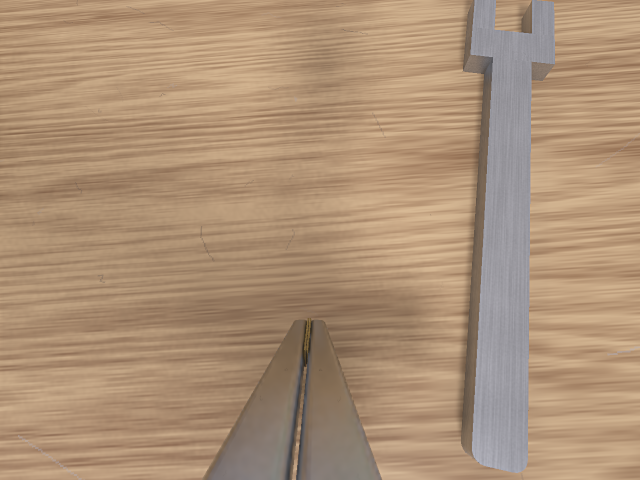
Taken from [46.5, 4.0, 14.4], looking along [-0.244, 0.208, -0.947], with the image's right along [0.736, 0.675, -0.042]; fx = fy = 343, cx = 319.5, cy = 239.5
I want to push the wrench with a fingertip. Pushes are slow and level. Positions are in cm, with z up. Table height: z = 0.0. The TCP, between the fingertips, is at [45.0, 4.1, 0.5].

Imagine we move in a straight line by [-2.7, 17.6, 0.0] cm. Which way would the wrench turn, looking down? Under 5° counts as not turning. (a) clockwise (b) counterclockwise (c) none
a

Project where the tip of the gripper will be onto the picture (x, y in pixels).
[501, 33]

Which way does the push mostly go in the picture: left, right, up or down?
up

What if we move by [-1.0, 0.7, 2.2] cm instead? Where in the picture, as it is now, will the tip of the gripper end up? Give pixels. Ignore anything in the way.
[297, 284]

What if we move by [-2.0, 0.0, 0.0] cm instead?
[274, 292]

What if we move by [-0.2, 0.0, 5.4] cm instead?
[289, 304]

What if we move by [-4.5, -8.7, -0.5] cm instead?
[74, 416]
